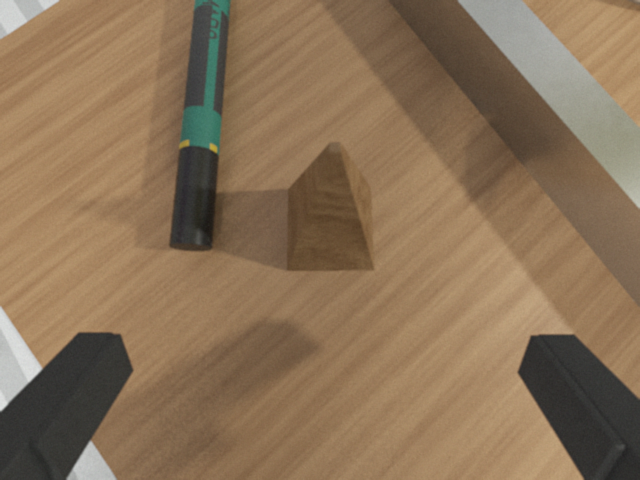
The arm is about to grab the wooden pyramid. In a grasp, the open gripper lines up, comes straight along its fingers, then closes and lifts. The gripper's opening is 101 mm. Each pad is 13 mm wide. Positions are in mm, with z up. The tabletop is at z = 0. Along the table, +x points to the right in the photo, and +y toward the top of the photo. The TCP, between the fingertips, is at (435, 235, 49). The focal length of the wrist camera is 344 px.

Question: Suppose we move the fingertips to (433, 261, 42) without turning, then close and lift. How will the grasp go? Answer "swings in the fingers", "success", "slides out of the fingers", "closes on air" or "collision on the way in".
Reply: closes on air

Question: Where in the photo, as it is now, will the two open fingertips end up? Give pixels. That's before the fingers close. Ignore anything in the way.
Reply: (147, 254) and (491, 255)
